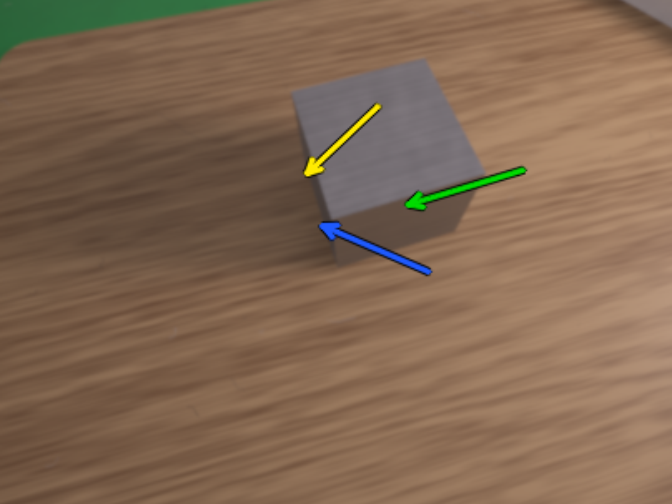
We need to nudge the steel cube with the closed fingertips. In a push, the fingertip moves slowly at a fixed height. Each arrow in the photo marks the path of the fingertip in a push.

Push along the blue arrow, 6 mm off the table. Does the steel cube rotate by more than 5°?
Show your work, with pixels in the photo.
The push goes from (428, 271) to (322, 226).
In the photo, it goes mostly left.
The center of mass is at (379, 167). Projected to the push's height, it's at (377, 189).
The push's line passes below the center of mass.
Pushing left, below the center of mass, turns it clockwise.
Answer: Yes
